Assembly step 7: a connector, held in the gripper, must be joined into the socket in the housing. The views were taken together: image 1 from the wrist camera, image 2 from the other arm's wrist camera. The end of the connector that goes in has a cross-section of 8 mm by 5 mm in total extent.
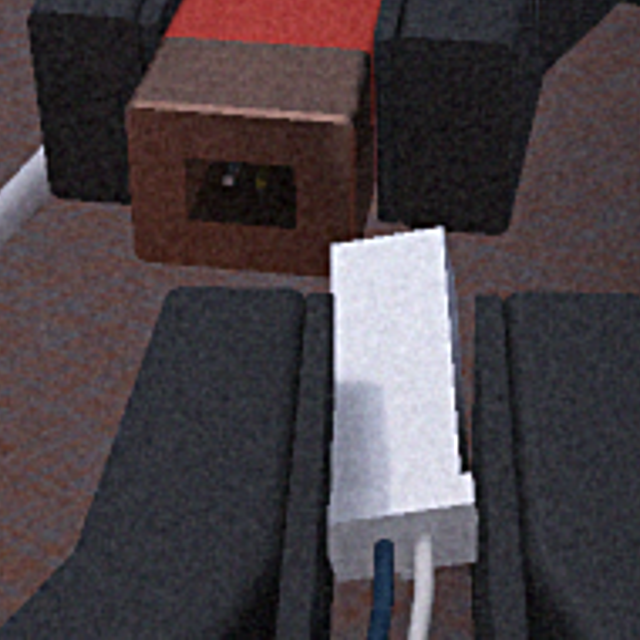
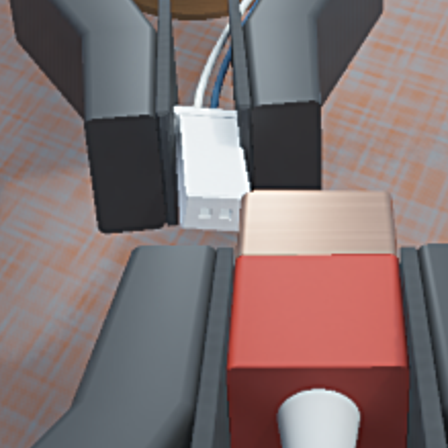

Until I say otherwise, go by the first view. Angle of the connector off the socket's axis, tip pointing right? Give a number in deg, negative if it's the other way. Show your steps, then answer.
Tip at [393, 257]
20 mm back along its center line: [403, 505]
If it were straight, that would be at [351, 460]
The difference has a component of 64.1 px right
At about 16.31 px/mm, that's 64.1 / 16.31 = 3.9 mm
Its rear end leans asin(3.9 / 20) = 11° that way, so its tip points left
Answer: -11
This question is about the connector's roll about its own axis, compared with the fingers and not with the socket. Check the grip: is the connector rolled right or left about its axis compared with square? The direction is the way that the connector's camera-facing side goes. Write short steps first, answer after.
Across its tip, its midline runs from [339, 266] to [448, 248]
Square in the fingers, that would run from [338, 258] to [449, 256]
So it's rolled about 11° left
Answer: left
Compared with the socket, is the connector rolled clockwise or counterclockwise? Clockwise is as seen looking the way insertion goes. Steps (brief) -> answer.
Across its tip, its midline runs from [339, 266] to [448, 248]
Matched to the socket, that would run from [338, 258] to [449, 256]
So it's rolled about 11° counterclockwise
Answer: counterclockwise
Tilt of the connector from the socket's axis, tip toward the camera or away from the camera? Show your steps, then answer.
Tip at [393, 257]
20 mm back along its center line: [403, 505]
If it were straight, that would be at [351, 460]
The difference has a component of 34.1 px away from the camera
At about 12.87 px/mm, that's 34.1 / 12.87 = 2.6 mm
Its rear end leans asin(2.6 / 20) = 7° that way, so its tip points toward the camera
Answer: toward
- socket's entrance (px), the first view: [240, 193]
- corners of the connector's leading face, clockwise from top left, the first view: [332, 241], [442, 224], [454, 273], [346, 290]
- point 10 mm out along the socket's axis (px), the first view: [209, 276]
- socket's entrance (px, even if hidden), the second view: [316, 236]
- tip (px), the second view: [215, 213]
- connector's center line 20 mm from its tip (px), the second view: [206, 134]
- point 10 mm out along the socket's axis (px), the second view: [316, 178]
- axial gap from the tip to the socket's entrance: 4.9 mm
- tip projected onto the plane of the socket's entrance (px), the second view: [212, 243]
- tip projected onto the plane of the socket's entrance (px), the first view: [402, 217]
